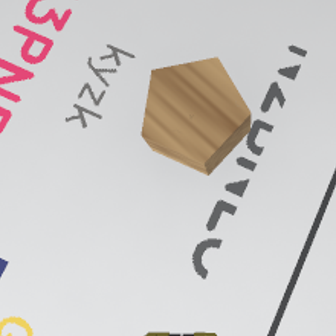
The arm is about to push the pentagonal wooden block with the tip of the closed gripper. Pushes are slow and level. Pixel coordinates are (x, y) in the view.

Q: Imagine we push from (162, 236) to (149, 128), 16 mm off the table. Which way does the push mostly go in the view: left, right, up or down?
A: up

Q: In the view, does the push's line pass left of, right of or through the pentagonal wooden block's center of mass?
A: Left of it

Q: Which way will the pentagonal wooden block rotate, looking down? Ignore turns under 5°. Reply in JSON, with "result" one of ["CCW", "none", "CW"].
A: {"result": "CW"}
